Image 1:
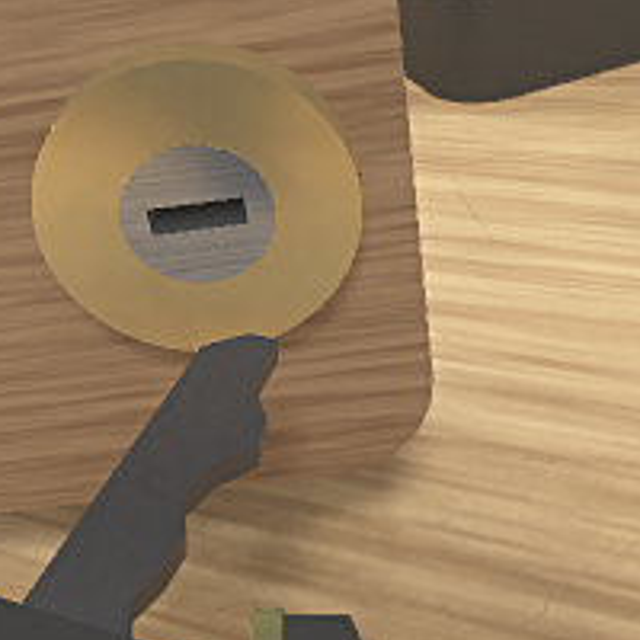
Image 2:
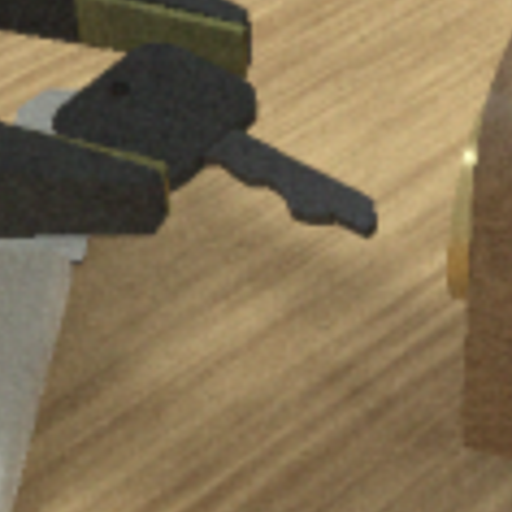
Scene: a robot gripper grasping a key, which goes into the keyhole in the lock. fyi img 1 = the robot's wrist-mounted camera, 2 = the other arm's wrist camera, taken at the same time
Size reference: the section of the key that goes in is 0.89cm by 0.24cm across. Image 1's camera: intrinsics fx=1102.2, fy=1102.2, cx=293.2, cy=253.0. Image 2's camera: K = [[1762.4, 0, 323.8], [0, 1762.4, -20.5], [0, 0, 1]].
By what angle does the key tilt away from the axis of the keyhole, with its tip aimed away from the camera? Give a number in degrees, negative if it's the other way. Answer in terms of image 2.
-16
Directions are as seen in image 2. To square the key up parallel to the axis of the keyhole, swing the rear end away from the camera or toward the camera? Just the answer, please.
toward
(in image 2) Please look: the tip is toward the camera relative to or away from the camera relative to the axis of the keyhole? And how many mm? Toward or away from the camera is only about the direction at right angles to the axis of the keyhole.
0.5 mm toward
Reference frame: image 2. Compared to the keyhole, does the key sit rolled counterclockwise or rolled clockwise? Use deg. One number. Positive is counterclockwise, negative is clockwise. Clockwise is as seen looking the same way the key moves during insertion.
-8
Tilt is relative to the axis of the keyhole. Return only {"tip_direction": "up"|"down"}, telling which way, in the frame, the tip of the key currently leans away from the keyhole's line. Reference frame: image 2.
{"tip_direction": "down"}
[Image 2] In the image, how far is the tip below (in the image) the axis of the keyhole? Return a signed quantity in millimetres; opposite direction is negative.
8.2
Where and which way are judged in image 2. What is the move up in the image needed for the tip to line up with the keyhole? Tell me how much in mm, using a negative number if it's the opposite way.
8.2
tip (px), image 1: (263, 347)
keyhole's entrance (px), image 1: (197, 216)
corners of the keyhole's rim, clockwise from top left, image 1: (145, 209), (243, 196), (248, 223), (152, 235)
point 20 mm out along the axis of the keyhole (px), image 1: (179, 337)
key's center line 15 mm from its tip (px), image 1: (191, 463)
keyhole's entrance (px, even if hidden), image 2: (475, 195)
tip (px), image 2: (372, 229)
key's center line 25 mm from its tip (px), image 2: (248, 164)
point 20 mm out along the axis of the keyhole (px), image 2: (348, 168)
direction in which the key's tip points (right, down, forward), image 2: [0.77, 0.33, -0.54]
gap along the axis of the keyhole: 14.2 mm
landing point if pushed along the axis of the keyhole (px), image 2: (463, 249)
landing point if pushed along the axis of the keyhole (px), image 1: (266, 262)
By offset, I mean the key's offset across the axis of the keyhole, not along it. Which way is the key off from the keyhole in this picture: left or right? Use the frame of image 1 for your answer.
right
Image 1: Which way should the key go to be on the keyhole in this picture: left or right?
left
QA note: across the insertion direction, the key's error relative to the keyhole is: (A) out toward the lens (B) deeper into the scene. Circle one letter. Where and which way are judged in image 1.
B
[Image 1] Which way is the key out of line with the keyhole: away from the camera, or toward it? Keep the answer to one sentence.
It is out of line away from the camera.
